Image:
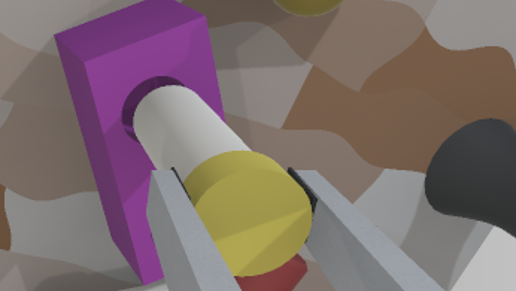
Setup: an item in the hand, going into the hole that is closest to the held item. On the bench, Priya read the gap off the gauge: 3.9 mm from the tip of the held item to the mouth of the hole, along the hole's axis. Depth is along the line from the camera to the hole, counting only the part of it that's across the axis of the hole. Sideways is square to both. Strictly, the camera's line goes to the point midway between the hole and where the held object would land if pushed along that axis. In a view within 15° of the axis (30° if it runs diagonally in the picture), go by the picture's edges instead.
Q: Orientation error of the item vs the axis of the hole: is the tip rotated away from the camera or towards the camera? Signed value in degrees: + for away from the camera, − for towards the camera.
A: 10

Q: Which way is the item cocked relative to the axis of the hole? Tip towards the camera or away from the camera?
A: away

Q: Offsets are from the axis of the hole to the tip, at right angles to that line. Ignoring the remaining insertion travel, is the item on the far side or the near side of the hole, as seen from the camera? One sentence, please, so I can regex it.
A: It is on the far side.

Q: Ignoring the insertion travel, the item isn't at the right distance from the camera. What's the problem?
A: It's too far from the camera.
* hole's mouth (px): (156, 110)
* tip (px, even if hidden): (168, 118)
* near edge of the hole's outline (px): (132, 90)
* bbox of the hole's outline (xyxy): [121, 75, 190, 144]
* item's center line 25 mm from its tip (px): (193, 150)
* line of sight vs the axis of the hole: 36 deg
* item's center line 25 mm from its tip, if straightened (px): (208, 152)
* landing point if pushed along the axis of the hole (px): (163, 114)
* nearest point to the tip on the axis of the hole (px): (161, 115)
